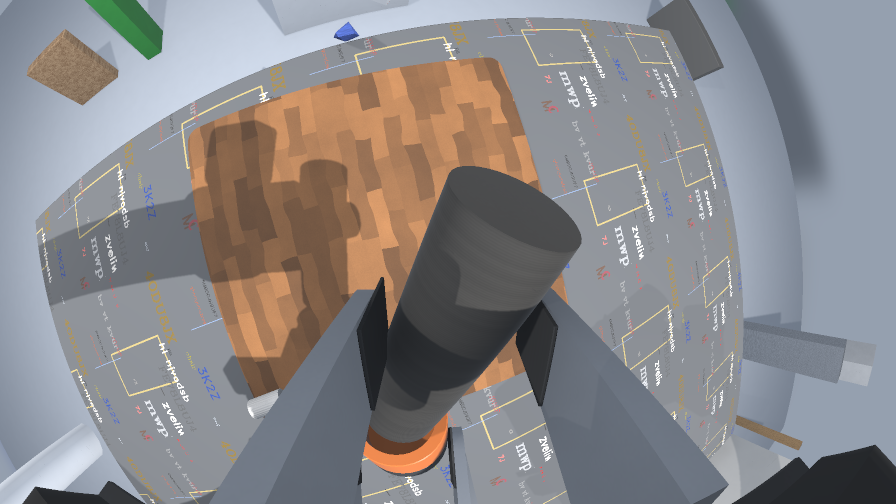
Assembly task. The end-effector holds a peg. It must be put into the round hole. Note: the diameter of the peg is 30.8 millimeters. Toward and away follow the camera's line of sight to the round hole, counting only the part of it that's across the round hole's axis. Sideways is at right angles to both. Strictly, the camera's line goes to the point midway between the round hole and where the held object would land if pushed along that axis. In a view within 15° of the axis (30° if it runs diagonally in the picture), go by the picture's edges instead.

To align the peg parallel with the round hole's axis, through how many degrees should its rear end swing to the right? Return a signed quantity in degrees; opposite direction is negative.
-20.9

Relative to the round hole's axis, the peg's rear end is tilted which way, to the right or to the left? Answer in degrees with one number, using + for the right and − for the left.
+20.9

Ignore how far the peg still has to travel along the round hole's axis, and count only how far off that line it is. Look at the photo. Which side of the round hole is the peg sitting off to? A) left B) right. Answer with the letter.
B
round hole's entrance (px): x=396, y=417
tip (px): x=400, y=408
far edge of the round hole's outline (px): x=383, y=386
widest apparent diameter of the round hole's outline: 77 px
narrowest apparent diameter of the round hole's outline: 71 px
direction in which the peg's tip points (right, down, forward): [-0.35, 0.75, 0.56]
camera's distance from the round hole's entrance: 14.2 cm
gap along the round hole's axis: 7 mm
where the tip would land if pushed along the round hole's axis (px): x=402, y=413
